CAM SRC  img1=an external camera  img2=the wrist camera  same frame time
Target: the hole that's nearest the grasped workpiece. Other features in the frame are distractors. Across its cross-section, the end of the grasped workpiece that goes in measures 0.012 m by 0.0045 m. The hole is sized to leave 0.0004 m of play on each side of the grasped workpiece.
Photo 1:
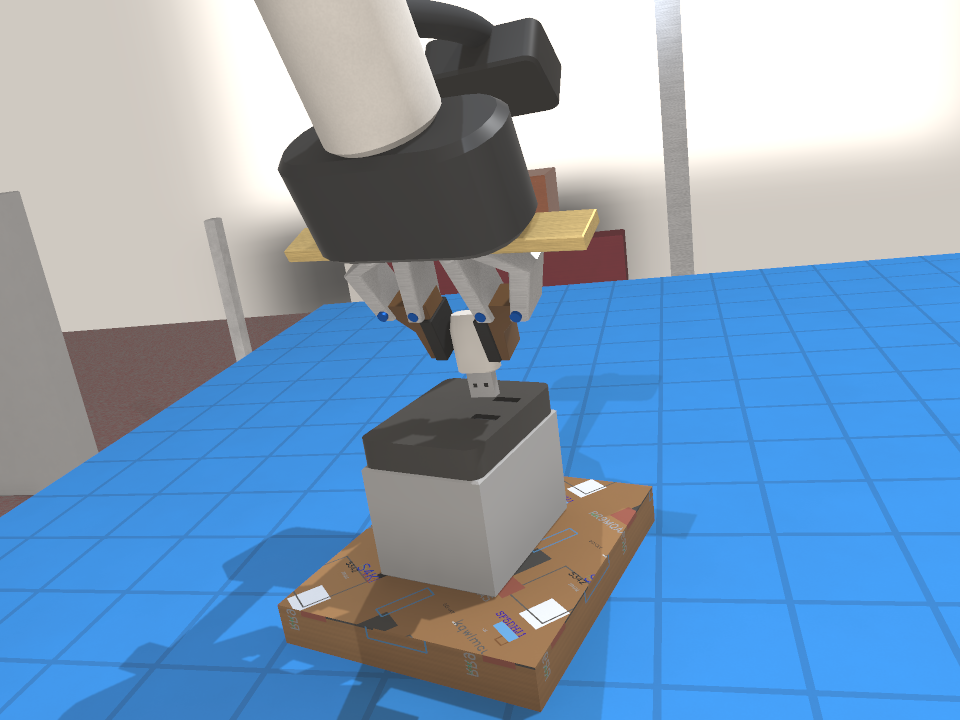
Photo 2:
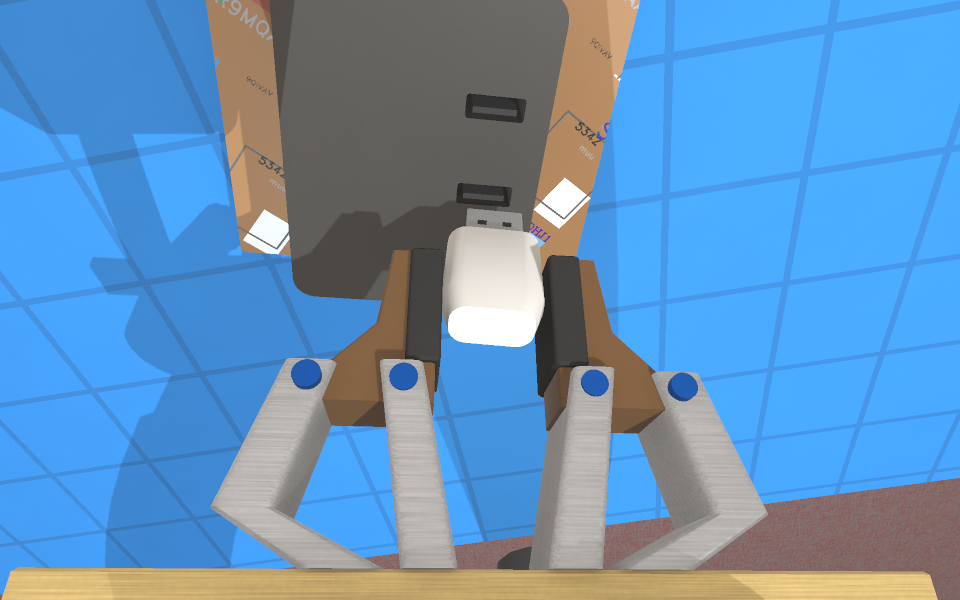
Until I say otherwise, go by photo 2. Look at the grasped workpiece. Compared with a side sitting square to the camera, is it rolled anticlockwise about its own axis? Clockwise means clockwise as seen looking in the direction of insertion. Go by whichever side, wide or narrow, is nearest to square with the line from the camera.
no
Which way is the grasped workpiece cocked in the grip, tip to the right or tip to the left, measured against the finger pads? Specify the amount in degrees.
right, 4 degrees
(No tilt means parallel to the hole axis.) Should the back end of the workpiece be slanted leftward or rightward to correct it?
It should be slanted rightward.
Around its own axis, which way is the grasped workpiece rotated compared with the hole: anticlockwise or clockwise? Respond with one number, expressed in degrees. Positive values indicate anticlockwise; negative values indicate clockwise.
1
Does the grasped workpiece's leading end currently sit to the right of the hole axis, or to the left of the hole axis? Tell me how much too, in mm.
right, 1.6 mm
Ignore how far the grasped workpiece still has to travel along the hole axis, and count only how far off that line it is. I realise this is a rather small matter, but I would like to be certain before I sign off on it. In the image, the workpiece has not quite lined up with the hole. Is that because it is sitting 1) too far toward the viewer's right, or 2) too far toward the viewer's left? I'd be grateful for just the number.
1
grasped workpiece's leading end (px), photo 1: (485, 395)
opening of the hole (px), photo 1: (485, 417)
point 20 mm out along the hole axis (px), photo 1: (479, 373)
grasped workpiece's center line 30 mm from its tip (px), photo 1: (471, 328)
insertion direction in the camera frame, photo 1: [0.13, 0.94, 0.30]
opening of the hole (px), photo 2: (484, 195)
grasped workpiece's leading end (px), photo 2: (493, 219)
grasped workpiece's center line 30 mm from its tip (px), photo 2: (492, 301)
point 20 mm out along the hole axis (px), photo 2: (488, 241)
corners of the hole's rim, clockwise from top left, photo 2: (457, 182), (512, 187), (509, 207), (455, 203)
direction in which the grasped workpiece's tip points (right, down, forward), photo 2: [0.02, -0.61, 0.79]
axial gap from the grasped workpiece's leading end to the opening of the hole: 10.2 mm
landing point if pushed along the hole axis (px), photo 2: (491, 197)
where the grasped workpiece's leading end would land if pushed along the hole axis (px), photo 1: (488, 417)
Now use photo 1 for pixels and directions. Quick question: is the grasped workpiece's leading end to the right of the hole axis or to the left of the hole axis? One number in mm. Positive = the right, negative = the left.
1.3
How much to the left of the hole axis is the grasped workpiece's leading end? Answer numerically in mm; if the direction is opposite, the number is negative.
-1.3
